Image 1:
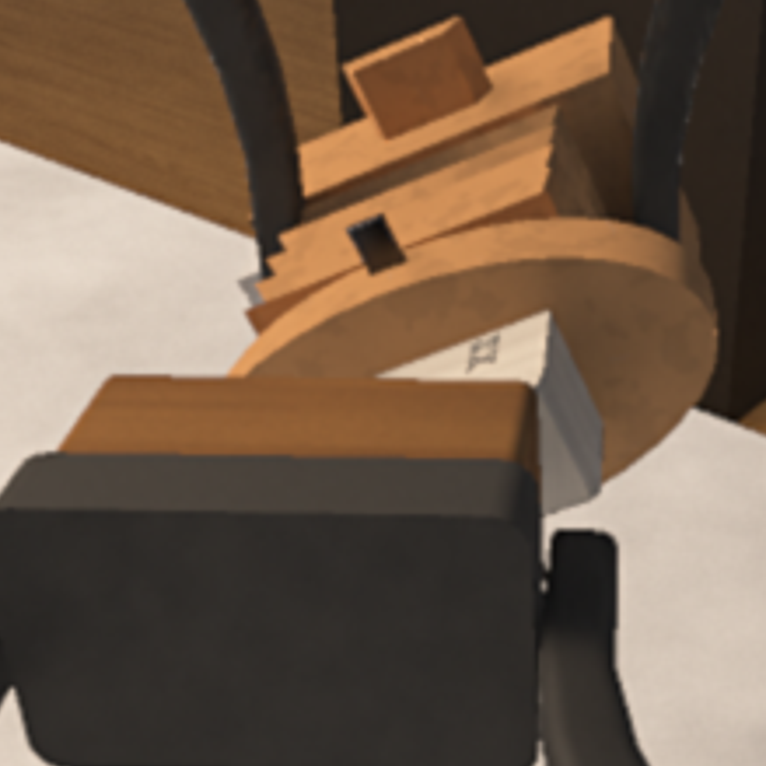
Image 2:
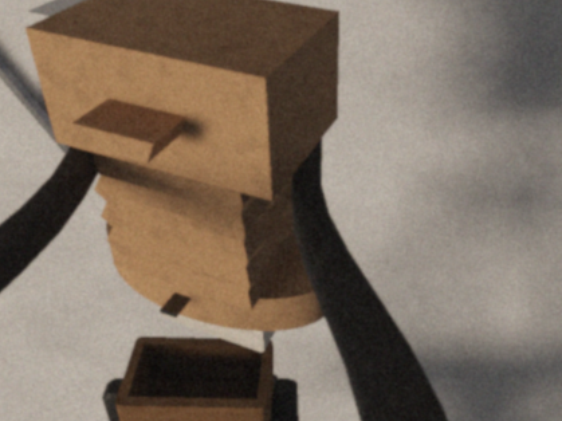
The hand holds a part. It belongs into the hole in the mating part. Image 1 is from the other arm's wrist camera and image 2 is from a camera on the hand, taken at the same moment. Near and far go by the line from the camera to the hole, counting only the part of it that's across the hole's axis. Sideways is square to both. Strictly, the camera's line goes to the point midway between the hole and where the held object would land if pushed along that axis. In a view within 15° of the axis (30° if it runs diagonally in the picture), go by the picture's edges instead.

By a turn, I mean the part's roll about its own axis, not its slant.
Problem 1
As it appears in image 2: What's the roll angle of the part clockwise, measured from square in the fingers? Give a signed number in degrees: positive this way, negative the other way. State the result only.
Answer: 22
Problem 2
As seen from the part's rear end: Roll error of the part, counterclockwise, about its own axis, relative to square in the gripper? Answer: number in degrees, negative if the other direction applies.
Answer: -22
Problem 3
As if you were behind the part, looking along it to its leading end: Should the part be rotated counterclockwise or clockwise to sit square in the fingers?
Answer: Counterclockwise
